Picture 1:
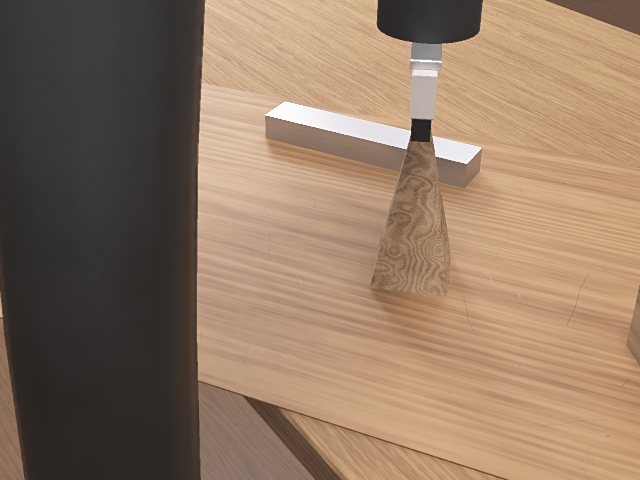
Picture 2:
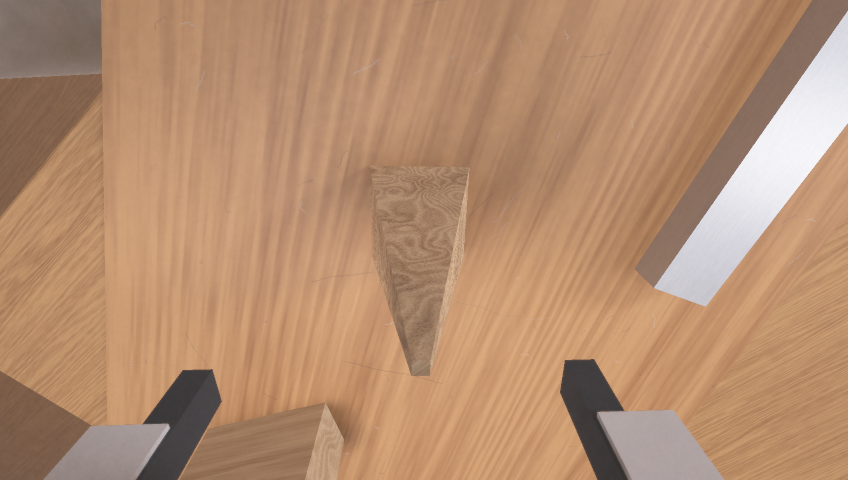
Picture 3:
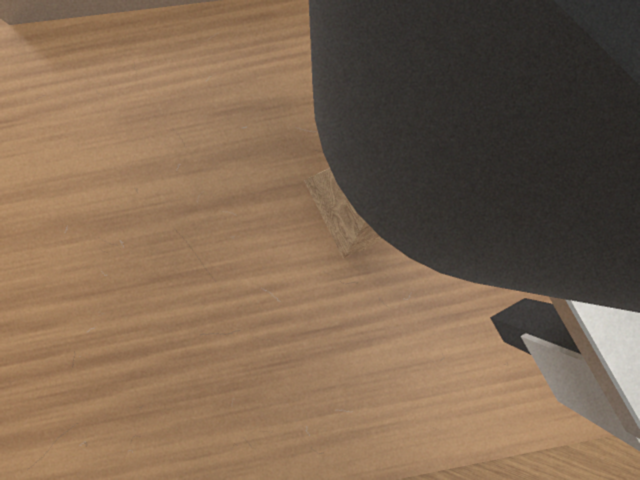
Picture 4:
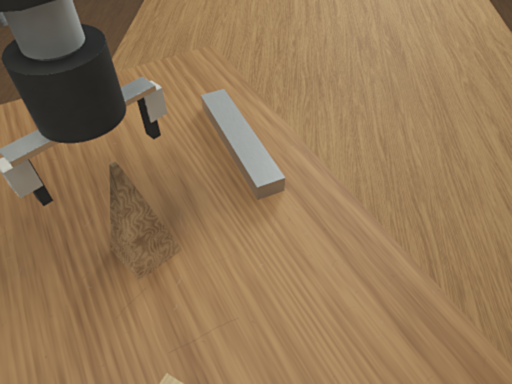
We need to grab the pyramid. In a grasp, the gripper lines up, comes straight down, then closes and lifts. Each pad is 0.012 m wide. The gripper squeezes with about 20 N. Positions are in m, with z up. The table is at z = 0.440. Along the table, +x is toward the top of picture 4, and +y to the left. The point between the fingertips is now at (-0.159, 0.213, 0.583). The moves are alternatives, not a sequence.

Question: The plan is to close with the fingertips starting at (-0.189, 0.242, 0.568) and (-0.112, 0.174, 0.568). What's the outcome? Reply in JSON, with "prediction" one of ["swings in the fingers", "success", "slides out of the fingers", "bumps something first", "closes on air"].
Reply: {"prediction": "success"}

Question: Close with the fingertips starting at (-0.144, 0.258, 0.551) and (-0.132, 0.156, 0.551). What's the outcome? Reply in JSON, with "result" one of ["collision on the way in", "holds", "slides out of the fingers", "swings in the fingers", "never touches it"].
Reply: {"result": "slides out of the fingers"}

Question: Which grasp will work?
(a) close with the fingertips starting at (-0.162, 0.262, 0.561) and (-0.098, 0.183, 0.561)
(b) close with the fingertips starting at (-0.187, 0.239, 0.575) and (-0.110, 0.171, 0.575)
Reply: (b)

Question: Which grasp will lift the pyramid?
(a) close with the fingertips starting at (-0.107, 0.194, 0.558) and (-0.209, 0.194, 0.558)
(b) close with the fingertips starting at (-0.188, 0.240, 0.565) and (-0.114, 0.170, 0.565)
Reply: (b)

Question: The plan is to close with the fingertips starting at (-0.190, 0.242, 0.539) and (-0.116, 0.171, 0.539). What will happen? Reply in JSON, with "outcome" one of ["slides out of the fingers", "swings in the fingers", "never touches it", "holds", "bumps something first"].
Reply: {"outcome": "holds"}

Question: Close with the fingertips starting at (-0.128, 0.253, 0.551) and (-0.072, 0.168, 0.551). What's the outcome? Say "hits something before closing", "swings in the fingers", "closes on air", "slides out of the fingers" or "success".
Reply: closes on air

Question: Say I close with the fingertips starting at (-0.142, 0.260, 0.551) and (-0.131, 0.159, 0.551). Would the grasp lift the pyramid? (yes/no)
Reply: no

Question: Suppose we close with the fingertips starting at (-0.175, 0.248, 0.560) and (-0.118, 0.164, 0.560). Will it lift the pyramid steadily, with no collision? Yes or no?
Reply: Yes

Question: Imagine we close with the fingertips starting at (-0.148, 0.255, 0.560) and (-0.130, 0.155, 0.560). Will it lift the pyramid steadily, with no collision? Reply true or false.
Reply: false

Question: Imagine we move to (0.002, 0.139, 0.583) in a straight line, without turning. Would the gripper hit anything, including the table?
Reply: No

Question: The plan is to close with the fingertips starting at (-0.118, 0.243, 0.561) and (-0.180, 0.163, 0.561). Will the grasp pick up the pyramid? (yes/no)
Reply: yes

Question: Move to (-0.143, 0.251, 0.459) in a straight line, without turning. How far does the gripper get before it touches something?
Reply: About 0.061 m
